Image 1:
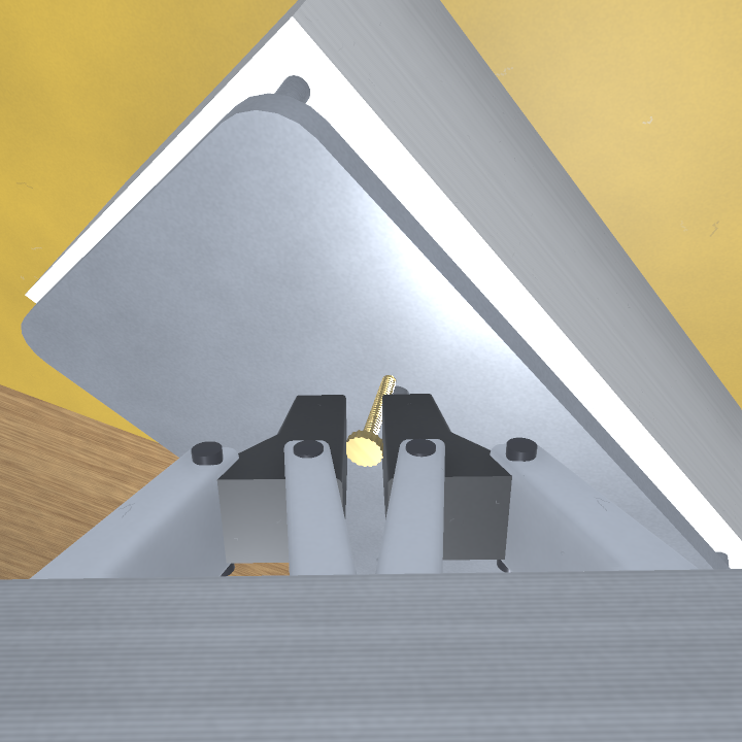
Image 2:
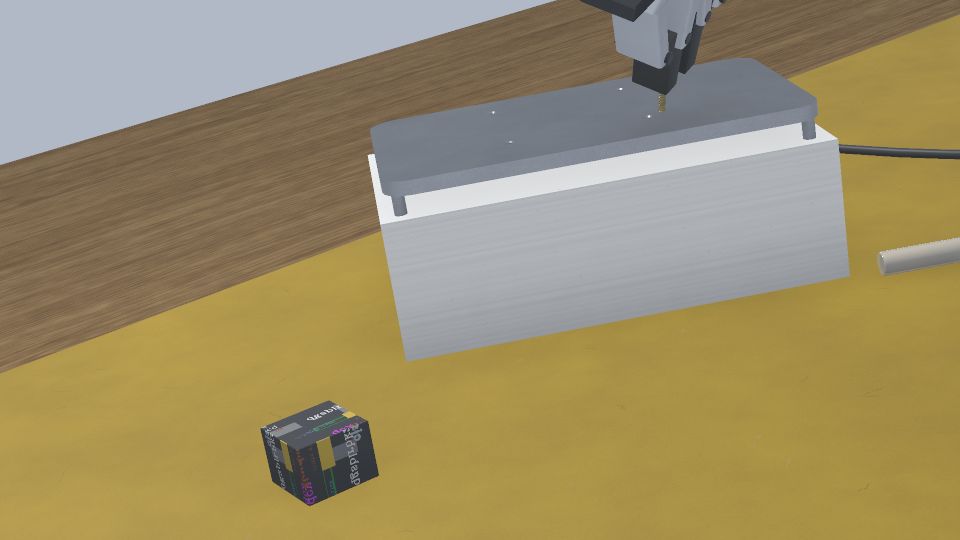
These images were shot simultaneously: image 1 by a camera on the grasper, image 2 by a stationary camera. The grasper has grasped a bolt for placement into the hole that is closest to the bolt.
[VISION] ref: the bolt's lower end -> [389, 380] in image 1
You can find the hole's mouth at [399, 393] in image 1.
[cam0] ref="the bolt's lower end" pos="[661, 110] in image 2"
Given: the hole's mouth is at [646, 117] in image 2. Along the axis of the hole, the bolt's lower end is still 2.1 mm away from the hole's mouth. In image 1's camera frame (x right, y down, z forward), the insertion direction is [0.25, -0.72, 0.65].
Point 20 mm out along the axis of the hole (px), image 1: [376, 469]
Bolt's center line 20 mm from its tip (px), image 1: [366, 445]
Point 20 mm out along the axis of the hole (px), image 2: [640, 67]
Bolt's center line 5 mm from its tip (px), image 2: [662, 98]
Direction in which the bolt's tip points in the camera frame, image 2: [0.01, 0.90, 0.44]
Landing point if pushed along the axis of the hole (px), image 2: [662, 116]
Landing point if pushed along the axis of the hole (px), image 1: [391, 372]
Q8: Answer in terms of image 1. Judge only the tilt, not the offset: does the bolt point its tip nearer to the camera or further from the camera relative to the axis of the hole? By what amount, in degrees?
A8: Further, 11 deg
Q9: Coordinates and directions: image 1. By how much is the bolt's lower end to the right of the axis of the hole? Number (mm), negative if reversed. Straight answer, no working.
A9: -3
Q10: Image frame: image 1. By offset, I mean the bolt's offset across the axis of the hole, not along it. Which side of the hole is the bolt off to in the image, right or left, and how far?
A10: Left, 3 mm
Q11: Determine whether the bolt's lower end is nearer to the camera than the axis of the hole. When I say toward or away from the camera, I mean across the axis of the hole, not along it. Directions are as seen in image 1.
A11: Yes
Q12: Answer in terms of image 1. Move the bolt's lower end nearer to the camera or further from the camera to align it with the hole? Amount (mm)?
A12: Further, 6 mm
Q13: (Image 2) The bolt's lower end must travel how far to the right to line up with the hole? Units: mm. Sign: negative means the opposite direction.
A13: -6
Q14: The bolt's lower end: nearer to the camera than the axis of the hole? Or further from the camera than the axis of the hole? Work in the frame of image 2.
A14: Nearer
